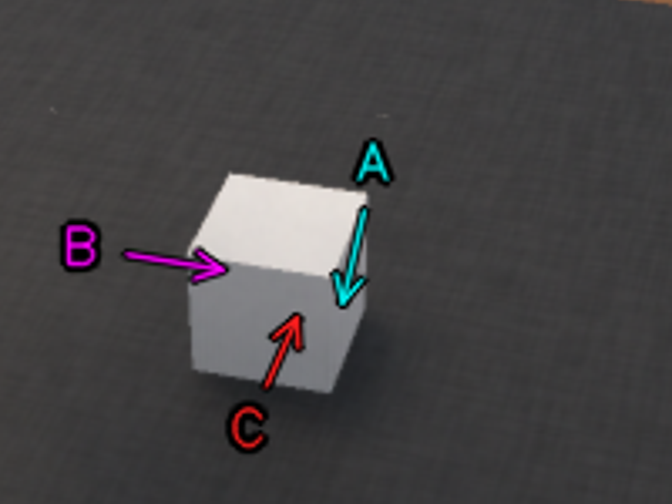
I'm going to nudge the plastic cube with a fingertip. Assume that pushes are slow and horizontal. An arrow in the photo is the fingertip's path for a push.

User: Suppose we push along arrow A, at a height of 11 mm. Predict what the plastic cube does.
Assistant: It slides, and turns clockwise by about 35° (seen from above).
